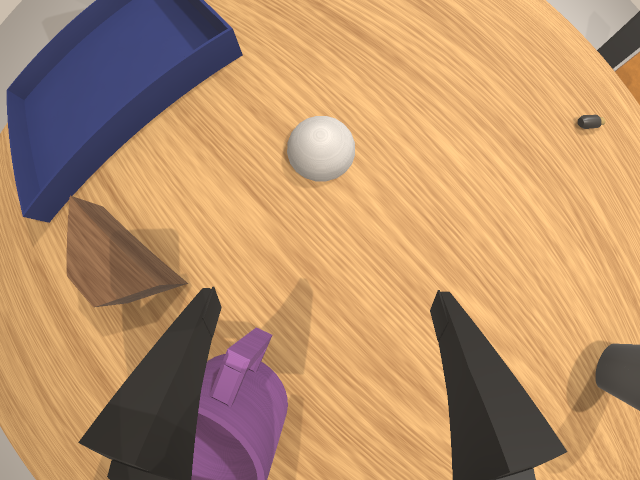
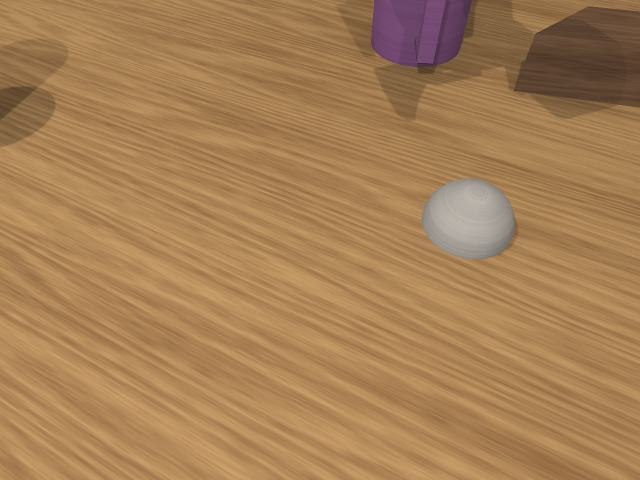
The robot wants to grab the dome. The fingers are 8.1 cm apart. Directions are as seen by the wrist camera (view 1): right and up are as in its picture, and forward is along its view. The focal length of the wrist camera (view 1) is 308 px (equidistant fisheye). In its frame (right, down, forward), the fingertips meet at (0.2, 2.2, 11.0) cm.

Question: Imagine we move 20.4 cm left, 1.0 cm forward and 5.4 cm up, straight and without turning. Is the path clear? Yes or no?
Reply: Yes

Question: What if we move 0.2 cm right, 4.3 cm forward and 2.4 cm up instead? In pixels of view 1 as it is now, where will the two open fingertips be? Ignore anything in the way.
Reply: (247, 236) and (407, 238)

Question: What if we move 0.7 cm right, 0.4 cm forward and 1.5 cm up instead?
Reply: (237, 256) and (447, 259)
